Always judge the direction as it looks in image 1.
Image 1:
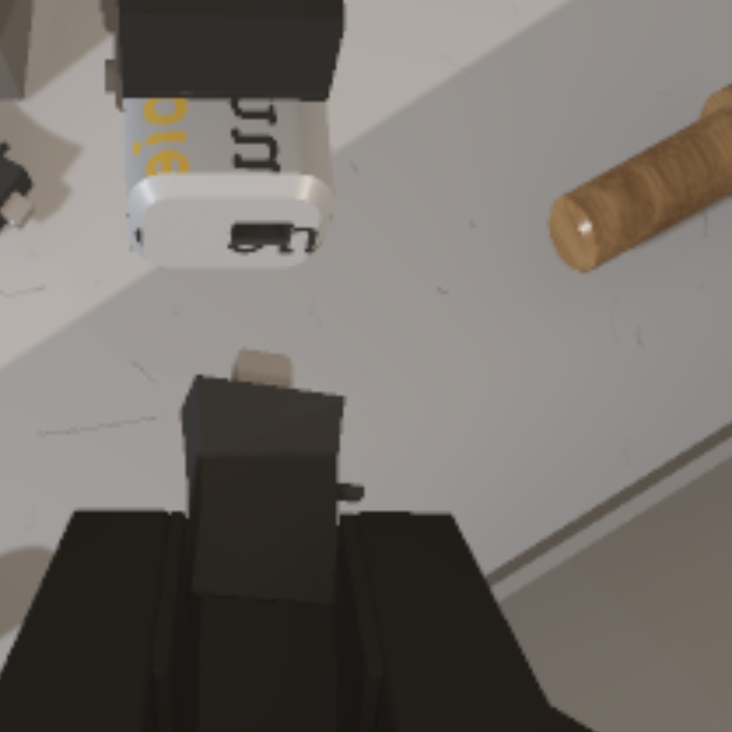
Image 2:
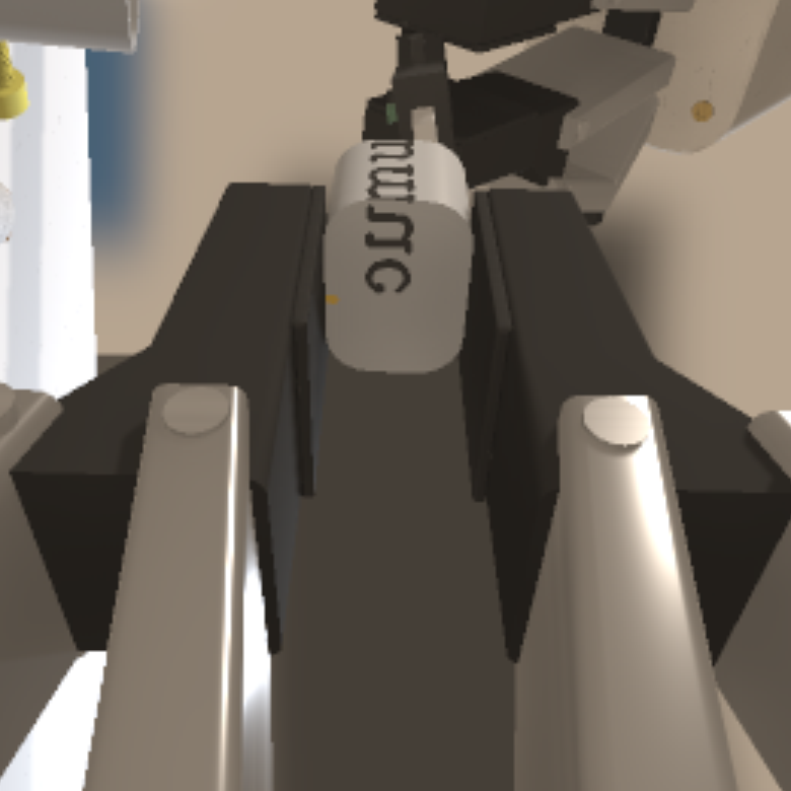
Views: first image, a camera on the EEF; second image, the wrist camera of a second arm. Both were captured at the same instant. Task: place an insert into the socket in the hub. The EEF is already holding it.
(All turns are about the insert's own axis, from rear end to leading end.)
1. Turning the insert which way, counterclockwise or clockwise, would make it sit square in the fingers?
counterclockwise
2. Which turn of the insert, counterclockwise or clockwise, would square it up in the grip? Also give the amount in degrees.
15 degrees counterclockwise
